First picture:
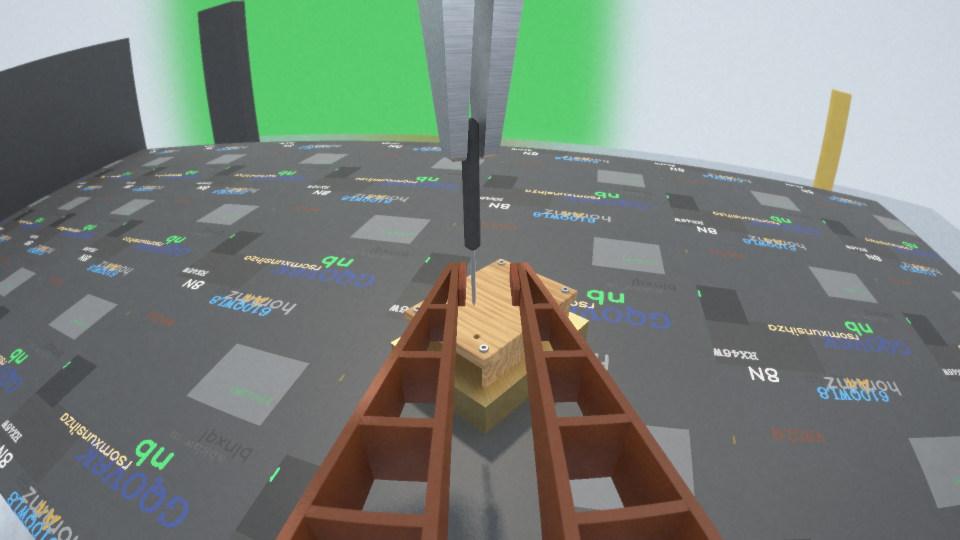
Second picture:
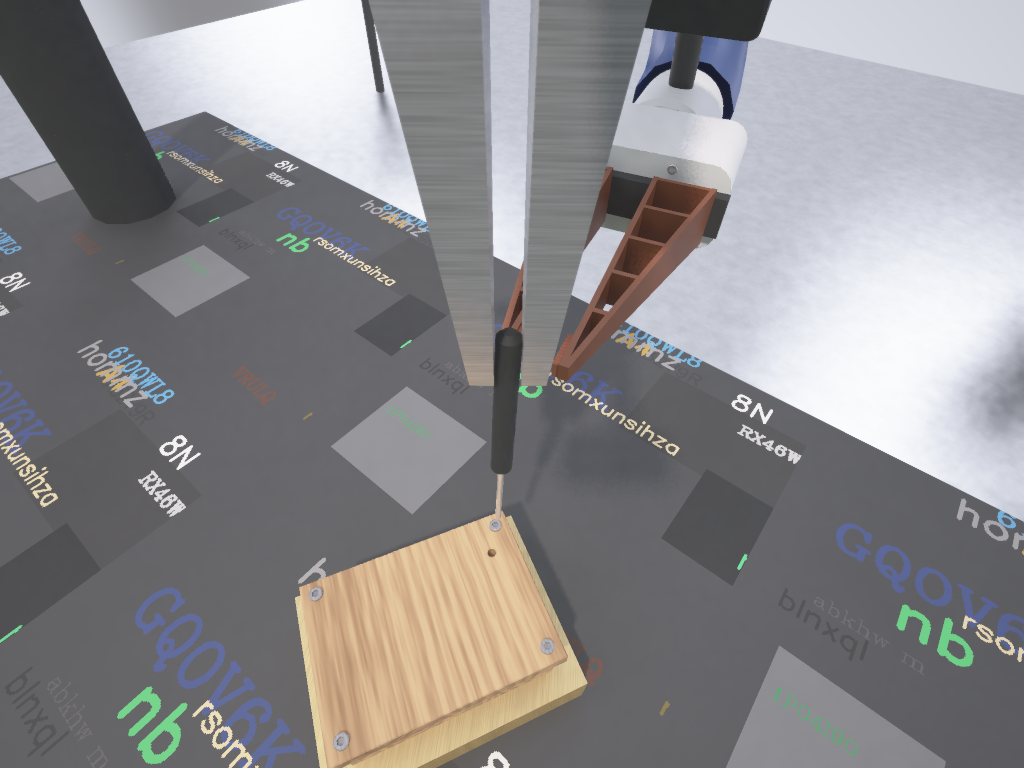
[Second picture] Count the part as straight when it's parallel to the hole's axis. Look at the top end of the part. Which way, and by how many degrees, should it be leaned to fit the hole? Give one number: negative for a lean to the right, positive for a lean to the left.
+2°

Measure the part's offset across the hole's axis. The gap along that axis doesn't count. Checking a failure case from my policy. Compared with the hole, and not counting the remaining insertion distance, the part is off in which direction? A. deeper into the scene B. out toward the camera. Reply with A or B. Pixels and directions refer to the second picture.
A

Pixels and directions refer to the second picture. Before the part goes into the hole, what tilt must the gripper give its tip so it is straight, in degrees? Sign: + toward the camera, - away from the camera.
-4°

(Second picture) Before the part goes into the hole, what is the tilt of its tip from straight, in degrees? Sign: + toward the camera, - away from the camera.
+4°

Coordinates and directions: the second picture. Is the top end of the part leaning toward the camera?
No

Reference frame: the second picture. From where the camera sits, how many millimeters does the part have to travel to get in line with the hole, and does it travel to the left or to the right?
2.6 mm, to the left

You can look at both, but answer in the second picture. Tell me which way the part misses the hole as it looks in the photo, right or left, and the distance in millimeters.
Right, 2.6 millimeters

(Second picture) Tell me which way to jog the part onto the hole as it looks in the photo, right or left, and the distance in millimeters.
Left, 2.6 millimeters
